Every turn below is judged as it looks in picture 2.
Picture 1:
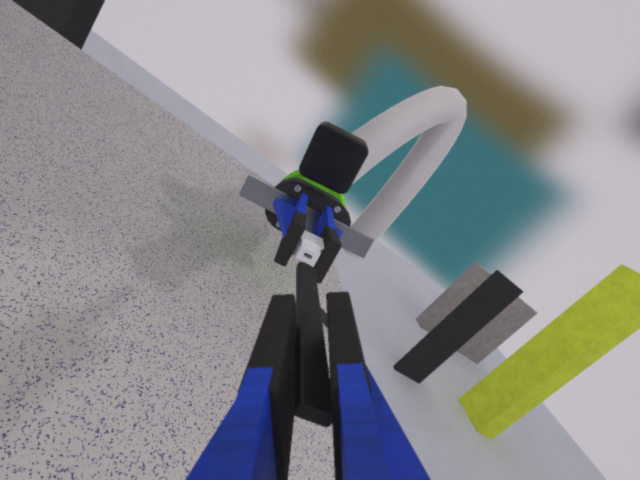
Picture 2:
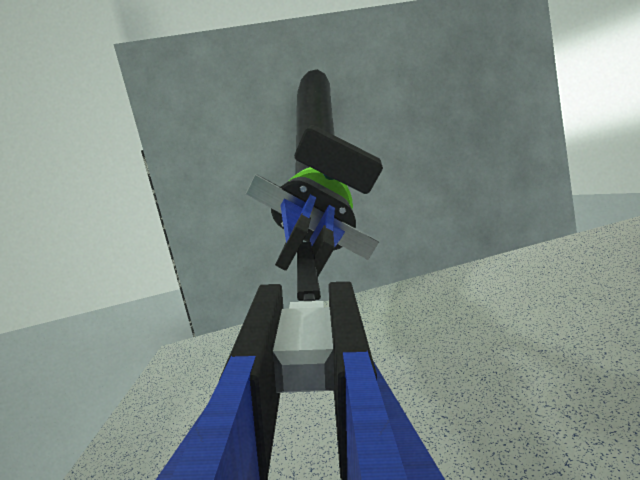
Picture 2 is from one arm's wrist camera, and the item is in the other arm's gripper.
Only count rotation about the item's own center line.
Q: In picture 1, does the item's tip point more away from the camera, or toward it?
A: Away

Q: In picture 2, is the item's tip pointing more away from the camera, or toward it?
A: Toward

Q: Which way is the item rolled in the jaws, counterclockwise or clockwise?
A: Counterclockwise

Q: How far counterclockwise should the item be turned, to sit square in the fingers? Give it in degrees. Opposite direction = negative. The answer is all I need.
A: -31
